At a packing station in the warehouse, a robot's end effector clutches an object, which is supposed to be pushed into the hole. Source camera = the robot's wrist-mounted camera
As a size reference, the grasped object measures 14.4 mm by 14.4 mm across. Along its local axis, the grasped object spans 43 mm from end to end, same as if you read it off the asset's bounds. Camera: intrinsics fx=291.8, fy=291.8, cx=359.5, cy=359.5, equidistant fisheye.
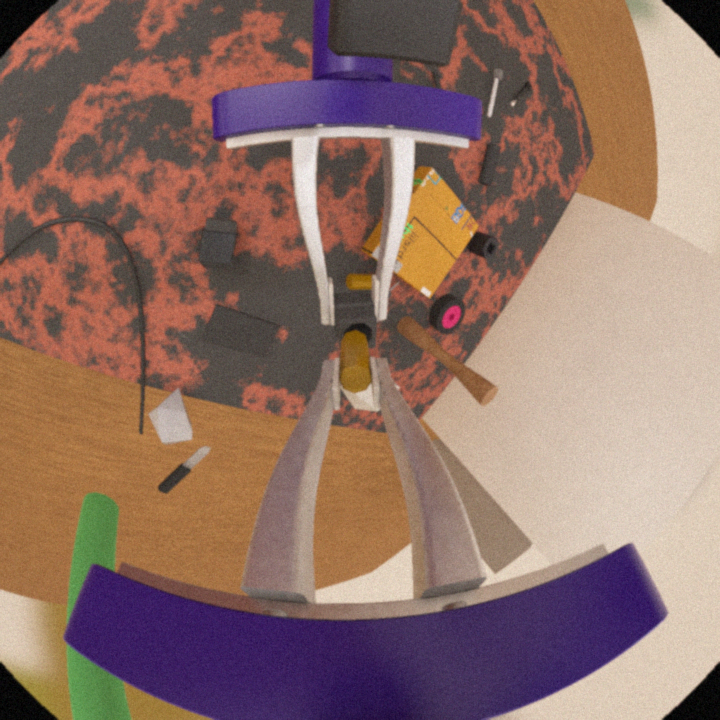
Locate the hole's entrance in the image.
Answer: (358, 335)

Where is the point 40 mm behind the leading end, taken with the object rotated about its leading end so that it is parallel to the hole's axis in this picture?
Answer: (365, 390)

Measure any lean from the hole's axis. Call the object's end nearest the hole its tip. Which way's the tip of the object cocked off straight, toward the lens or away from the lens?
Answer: Away

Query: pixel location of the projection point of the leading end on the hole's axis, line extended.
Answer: (358, 336)

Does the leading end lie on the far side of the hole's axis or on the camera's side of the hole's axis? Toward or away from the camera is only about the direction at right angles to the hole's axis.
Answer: far side

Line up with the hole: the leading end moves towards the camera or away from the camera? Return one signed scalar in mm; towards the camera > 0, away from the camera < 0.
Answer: 2.9

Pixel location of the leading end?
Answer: (354, 341)

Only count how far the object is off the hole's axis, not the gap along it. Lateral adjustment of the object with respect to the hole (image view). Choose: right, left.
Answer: Right

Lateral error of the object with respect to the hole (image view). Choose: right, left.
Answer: Left

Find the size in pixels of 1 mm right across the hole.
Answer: 1.7

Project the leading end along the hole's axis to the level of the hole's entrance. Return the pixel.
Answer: (354, 340)

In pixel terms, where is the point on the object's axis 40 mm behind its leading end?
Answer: (355, 377)

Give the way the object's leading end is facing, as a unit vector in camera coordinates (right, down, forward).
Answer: [-0.03, -0.46, 0.89]

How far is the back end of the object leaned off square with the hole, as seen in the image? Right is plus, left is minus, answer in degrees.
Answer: -4.4°

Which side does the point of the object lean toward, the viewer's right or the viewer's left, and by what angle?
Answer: The viewer's right, 4.4°
